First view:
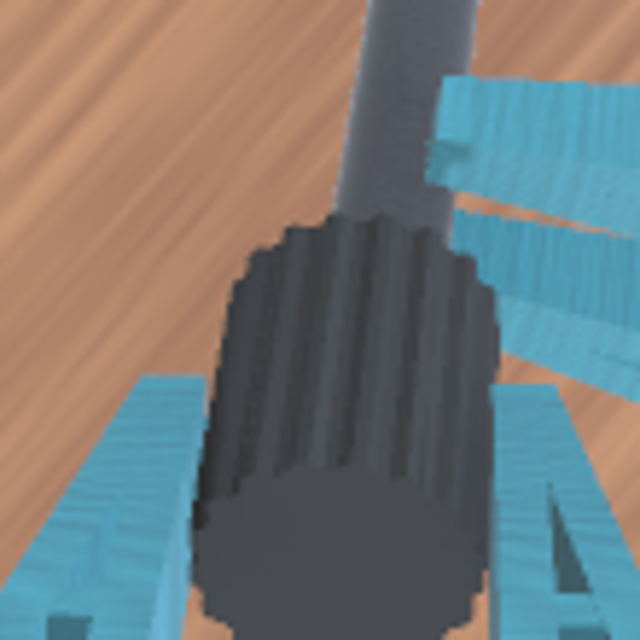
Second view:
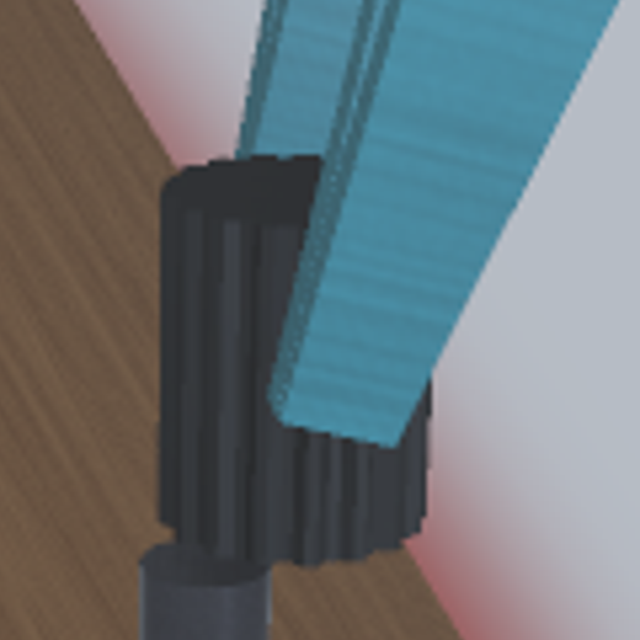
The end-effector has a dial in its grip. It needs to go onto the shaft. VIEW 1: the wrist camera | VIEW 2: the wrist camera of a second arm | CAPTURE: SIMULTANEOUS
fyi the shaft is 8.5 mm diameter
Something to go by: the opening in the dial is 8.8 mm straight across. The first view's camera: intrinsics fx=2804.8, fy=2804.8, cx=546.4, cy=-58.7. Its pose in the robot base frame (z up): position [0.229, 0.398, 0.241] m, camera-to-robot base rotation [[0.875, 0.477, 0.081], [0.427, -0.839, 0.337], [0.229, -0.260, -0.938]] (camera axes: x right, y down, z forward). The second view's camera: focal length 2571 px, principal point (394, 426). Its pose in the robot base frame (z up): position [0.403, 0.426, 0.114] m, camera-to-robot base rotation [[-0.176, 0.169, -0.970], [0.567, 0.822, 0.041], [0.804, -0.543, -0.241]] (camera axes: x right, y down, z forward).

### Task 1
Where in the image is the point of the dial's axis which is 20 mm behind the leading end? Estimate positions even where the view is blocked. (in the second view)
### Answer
(300, 214)
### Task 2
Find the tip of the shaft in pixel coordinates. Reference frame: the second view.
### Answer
(205, 561)
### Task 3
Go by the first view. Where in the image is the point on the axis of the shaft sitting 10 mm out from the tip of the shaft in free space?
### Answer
(357, 461)
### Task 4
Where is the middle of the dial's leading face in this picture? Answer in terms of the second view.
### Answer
(291, 513)
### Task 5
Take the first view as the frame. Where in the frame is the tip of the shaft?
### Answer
(373, 352)
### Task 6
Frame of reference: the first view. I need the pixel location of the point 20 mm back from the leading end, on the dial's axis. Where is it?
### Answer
(337, 550)
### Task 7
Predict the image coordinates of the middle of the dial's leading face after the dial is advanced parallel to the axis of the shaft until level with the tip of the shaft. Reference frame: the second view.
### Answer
(290, 555)
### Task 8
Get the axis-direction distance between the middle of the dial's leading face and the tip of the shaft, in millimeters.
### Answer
3 mm
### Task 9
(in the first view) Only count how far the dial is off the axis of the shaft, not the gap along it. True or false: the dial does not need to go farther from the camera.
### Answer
False
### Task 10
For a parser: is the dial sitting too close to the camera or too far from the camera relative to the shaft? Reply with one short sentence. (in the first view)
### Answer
It is too close to the camera.
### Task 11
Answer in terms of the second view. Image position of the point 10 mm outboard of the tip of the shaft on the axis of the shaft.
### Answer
(207, 415)
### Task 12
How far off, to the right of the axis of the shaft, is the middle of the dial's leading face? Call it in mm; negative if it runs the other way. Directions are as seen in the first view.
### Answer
-1
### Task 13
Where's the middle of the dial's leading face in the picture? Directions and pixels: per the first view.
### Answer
(364, 317)
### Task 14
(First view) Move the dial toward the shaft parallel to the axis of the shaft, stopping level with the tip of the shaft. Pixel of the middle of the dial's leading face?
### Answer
(369, 287)
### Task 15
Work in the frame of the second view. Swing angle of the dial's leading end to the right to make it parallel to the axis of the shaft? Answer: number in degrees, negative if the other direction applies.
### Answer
0.3
